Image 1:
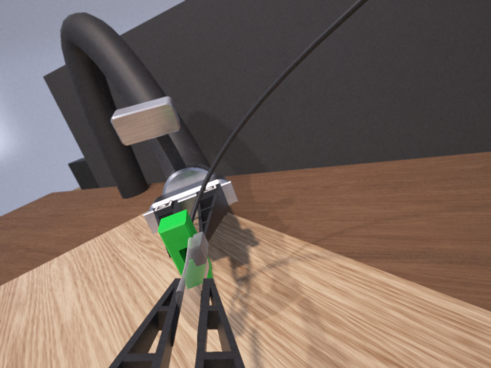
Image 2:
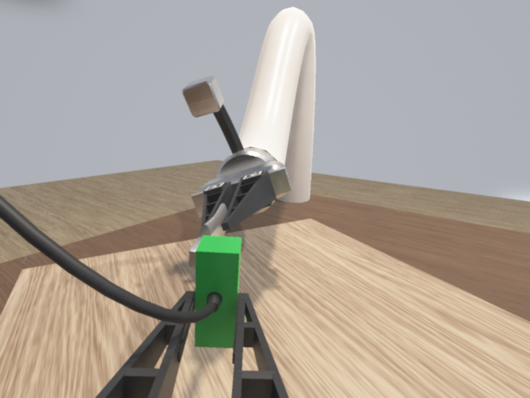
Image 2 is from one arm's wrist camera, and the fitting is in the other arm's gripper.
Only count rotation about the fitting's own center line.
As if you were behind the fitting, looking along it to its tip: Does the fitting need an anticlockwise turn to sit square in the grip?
No
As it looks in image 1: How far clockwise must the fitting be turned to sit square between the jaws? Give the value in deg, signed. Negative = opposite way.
23.2
